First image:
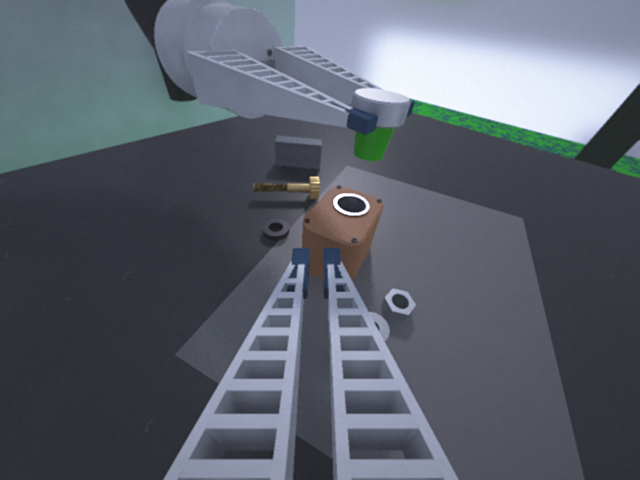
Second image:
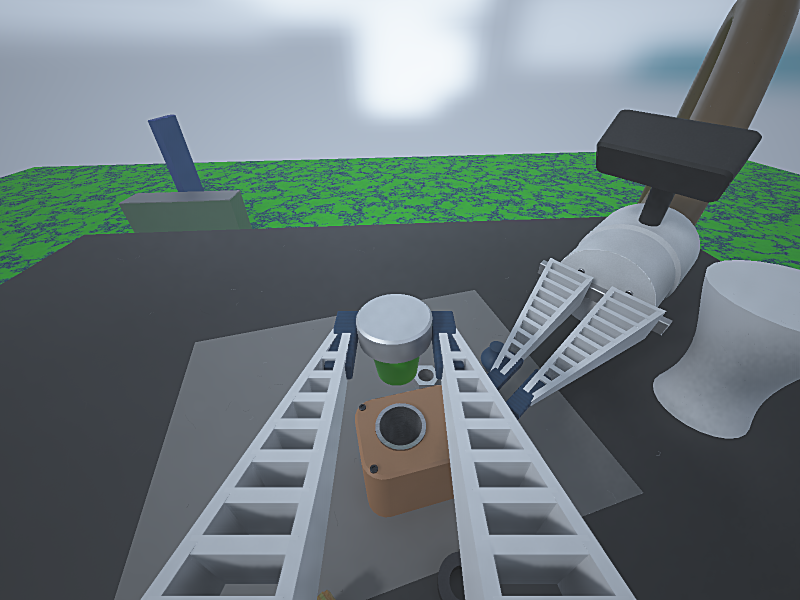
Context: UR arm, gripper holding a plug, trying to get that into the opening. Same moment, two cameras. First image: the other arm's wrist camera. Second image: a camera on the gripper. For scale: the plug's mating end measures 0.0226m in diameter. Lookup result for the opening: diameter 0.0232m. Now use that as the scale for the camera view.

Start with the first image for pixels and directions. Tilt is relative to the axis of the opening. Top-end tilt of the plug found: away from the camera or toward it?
The top end is tilted 1.5° away from the camera.
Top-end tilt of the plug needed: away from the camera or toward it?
The top end needs tilting 1.5° toward the camera.
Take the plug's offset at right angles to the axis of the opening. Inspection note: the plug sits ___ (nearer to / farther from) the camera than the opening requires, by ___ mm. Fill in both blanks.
Nearer to, 1 mm
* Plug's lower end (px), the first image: [368, 154]
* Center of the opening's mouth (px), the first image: [351, 203]
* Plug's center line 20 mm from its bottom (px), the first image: [375, 121]
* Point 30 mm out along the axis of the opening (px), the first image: [359, 167]
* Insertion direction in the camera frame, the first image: [-0.08, 0.71, 0.70]
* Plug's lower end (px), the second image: [397, 369]
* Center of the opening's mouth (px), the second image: [400, 424]
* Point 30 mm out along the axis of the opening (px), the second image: [399, 390]
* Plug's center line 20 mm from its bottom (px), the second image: [395, 339]
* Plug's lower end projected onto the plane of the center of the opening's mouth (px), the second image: [398, 418]
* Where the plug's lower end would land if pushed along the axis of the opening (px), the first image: [356, 205]
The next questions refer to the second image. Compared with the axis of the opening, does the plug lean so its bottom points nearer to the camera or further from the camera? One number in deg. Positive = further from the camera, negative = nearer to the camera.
+0.6
